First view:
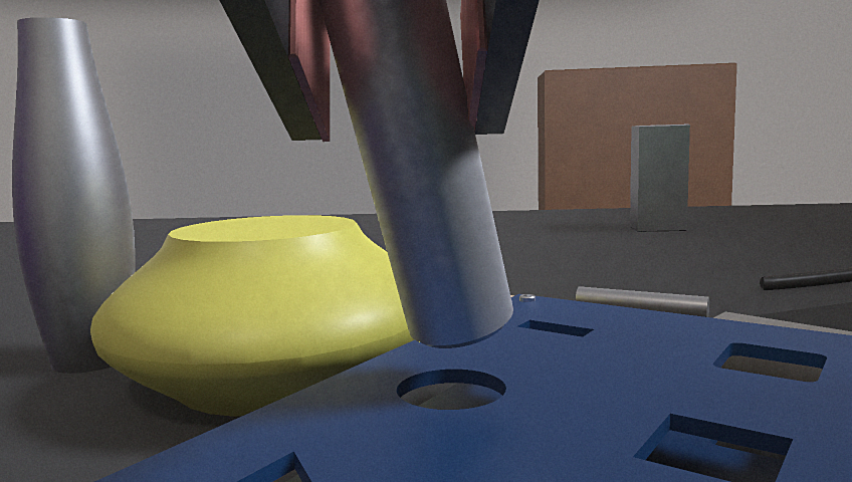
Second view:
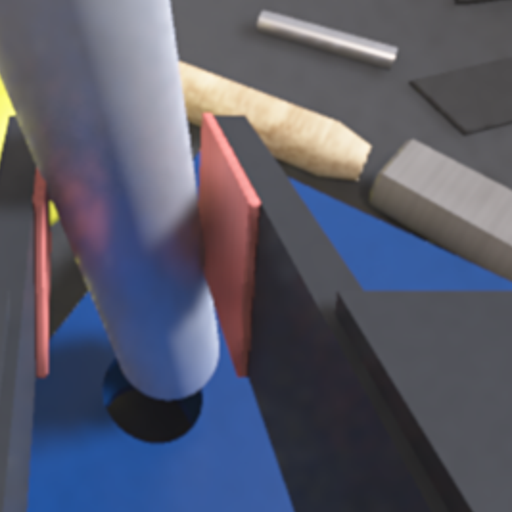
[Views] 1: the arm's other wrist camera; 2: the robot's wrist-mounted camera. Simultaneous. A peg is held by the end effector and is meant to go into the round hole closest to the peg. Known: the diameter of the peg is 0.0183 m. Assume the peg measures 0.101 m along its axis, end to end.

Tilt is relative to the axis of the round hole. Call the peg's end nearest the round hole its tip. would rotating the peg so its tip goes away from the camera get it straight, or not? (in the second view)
no
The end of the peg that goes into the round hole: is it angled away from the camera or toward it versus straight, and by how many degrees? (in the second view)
Away from the camera, 11°
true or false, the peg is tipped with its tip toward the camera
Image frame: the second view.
false
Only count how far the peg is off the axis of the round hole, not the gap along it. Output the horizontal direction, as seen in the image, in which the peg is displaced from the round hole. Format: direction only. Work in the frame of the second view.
right
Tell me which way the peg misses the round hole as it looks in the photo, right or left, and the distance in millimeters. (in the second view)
Right, 1.6 millimeters
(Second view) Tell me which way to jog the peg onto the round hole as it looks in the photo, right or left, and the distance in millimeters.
Left, 1.6 millimeters
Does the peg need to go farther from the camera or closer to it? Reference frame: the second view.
Closer to the camera, by 3.3 mm.
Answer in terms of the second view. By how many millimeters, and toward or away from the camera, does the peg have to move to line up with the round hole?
3.3 mm toward the camera.
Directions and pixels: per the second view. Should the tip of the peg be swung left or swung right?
It should be swung left.
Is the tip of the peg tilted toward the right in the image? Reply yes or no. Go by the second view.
yes
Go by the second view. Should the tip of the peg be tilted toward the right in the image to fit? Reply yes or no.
no
